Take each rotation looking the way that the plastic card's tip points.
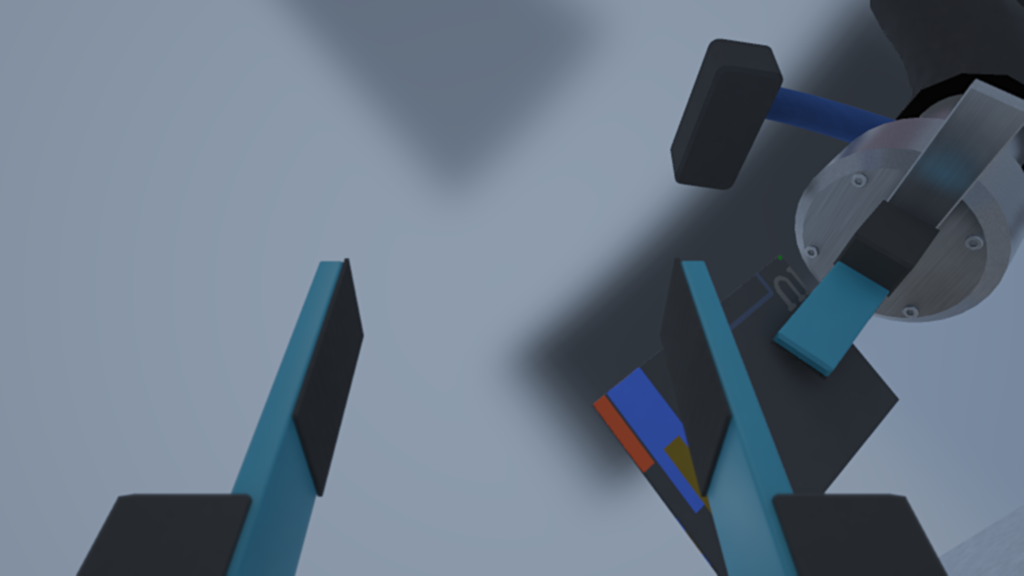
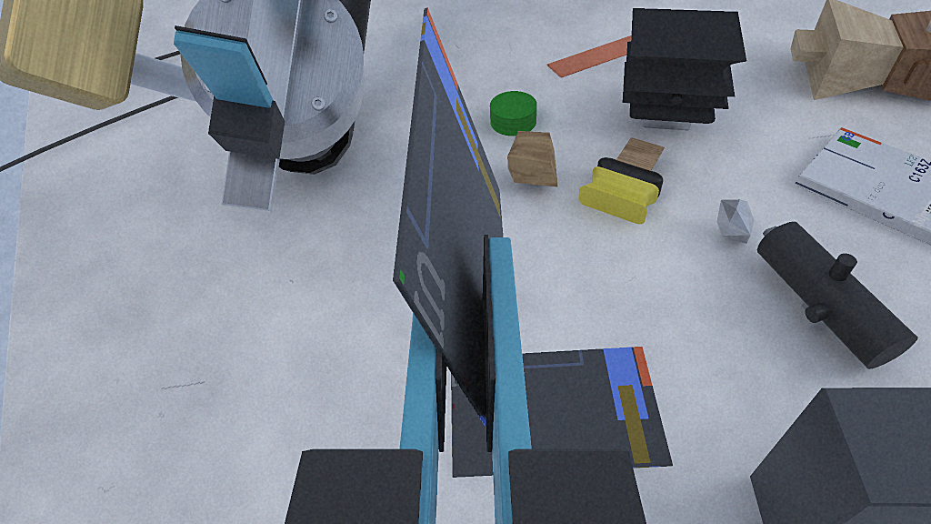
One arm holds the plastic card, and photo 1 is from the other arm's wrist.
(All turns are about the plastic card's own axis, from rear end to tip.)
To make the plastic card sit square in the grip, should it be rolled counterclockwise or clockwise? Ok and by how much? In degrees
20° clockwise
